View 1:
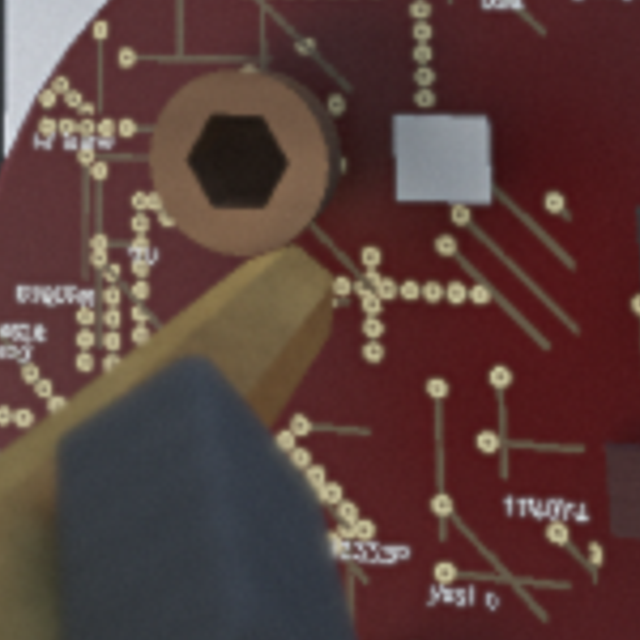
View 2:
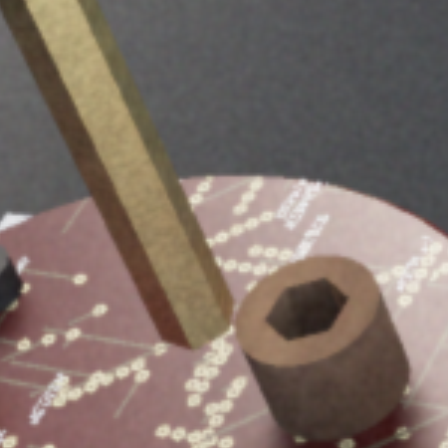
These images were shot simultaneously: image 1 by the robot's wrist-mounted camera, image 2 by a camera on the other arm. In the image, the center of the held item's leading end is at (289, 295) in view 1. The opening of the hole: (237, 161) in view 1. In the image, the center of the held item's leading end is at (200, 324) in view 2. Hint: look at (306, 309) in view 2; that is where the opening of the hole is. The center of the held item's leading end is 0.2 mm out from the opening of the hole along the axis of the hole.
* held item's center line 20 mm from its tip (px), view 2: (125, 167)
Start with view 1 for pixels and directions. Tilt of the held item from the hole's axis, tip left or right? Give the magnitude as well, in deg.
0°
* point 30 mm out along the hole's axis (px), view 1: (150, 192)
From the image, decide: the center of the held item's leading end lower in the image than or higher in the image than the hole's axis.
lower
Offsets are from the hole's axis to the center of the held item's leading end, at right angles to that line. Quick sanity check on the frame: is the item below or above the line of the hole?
Below
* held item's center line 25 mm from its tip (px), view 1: (232, 358)
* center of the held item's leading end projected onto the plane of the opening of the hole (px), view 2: (200, 325)
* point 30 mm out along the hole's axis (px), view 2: (199, 61)
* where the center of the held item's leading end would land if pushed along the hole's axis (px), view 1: (289, 295)
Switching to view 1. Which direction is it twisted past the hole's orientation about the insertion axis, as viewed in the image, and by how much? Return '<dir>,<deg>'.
counterclockwise,22
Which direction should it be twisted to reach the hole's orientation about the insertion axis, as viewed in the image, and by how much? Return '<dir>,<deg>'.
clockwise,22
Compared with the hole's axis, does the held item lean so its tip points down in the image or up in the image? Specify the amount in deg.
0°
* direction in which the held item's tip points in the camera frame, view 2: [0.31, 0.75, 0.58]
